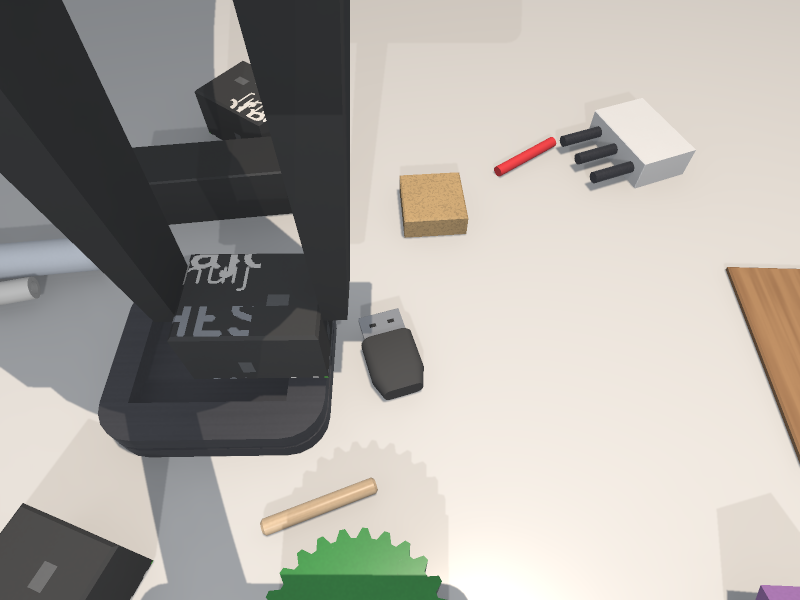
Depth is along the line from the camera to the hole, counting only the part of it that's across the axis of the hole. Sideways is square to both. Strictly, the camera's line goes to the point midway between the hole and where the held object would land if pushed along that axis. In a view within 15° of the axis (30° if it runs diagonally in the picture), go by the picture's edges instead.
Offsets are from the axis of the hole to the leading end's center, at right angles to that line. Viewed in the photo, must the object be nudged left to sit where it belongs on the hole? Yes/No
Yes

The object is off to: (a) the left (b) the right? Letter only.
b
